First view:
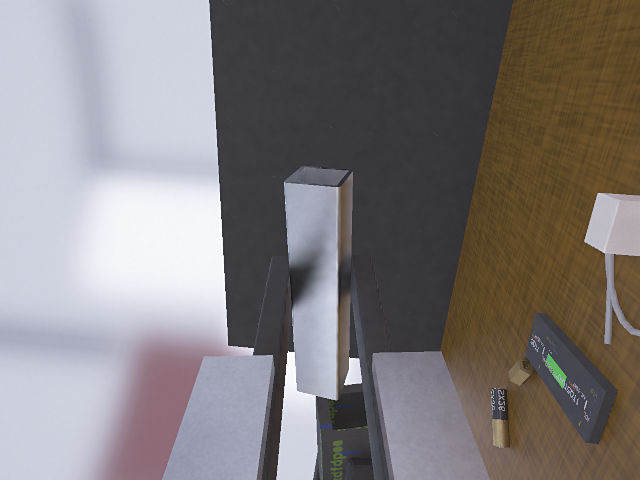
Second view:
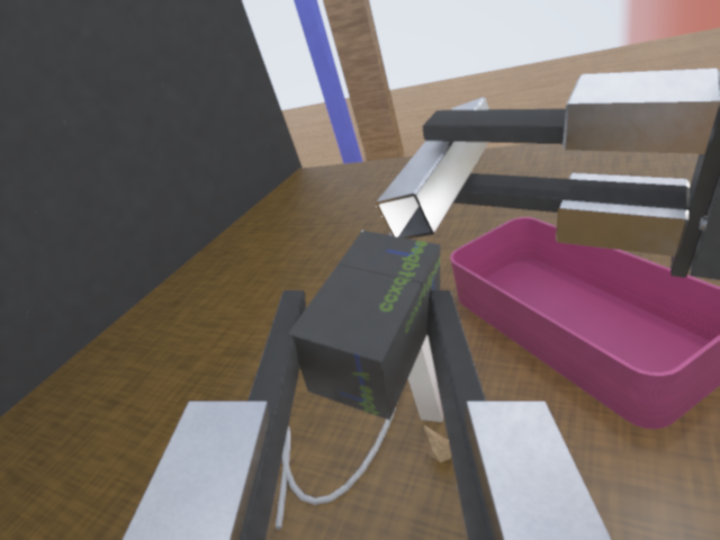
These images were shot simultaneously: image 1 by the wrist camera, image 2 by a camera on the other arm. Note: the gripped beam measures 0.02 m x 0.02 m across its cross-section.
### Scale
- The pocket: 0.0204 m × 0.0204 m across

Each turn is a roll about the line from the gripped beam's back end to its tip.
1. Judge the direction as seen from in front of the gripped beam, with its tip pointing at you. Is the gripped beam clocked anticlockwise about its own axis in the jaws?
Yes
